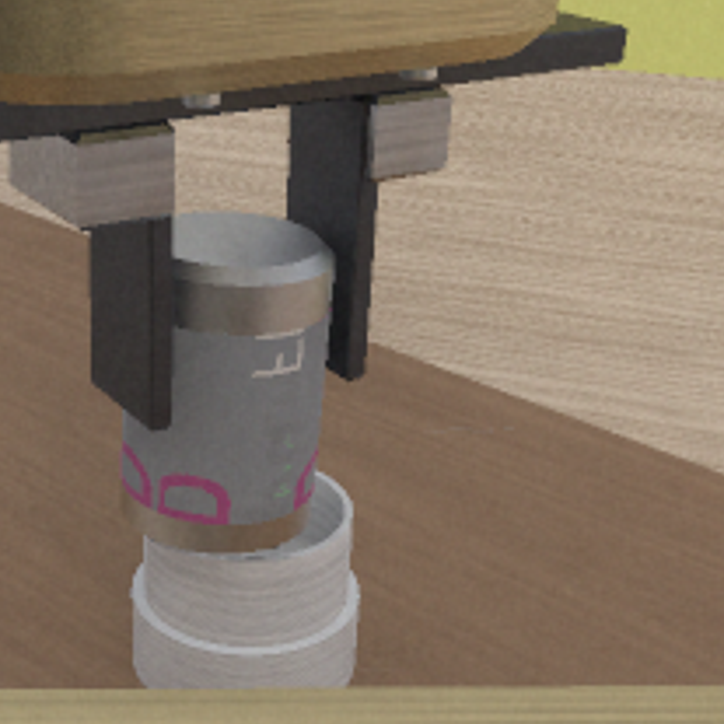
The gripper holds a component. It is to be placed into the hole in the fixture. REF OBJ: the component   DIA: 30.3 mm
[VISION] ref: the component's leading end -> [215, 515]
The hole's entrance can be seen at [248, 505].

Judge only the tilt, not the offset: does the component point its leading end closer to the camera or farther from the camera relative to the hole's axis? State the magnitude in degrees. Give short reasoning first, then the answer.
Leading end at [215, 515]
30 mm back along its center line: [226, 341]
If it were straight, that would be at [219, 342]
The difference has a component of 1.6 px farther from the camera
At about 2.62 px/mm, that's 1.6 / 2.62 = 0.6 mm
Its top leans asin(0.6 / 30) = 1° that way, so its leading end points closer to the camera
So: closer, 1°
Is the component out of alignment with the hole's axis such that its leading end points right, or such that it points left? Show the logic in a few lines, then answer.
Leading end at [215, 515]
30 mm back along its center line: [226, 341]
If it were straight, that would be at [219, 342]
The difference has a component of 6.9 px right
At about 6.64 px/mm, that's 6.9 / 6.64 = 1.0 mm
Its top leans asin(1.0 / 30) = 2° that way, so its leading end points left
So: left
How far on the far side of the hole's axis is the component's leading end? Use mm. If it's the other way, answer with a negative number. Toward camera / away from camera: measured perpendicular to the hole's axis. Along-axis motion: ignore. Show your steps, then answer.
Leading end at [215, 515], hole at [248, 505]
Gap along the axis ≈ 2.2 mm
Pushed straight in, it lands at [215, 527]
Its miss has a component of 22.8 px closer to the camera
Scale that way ≈ 3.16 px/mm
Offset = 22.8 / 3.16 = 7.2 mm
So: -7.2
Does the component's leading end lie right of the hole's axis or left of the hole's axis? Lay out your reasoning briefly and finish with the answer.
Leading end at [215, 515], hole at [248, 505]
Gap along the axis ≈ 2.2 mm
Pushed straight in, it lands at [215, 527]
Its miss has a component of 32.8 px left
Scale that way ≈ 6.16 px/mm
Offset = 32.8 / 6.16 = 5.3 mm
So: left
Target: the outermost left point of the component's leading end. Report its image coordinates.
[133, 510]
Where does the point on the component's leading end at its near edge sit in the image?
[213, 558]
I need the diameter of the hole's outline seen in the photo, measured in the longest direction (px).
192 px
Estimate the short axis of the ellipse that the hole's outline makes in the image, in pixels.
97 px
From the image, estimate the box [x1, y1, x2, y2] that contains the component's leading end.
[133, 476, 297, 558]
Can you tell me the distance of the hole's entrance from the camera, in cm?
22.5 cm
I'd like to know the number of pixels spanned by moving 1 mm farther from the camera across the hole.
3.1
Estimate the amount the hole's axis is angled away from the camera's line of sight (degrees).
60°
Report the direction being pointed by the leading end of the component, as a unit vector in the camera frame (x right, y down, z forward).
[-0.06, 0.92, 0.38]
